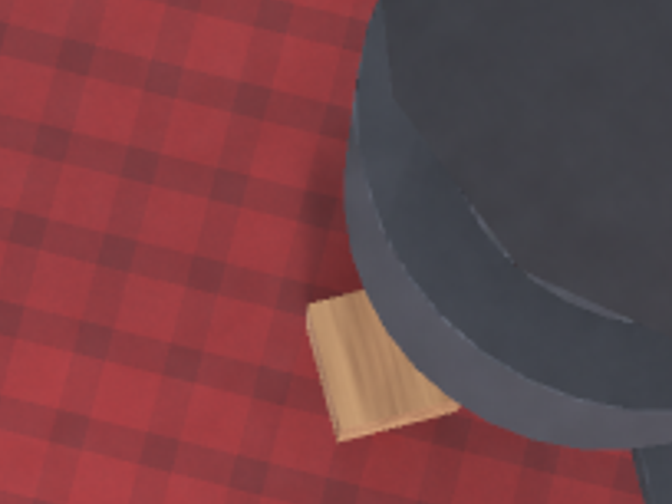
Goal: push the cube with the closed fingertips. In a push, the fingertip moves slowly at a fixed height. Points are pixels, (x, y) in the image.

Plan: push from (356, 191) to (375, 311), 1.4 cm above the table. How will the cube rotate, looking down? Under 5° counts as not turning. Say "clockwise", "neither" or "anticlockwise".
neither
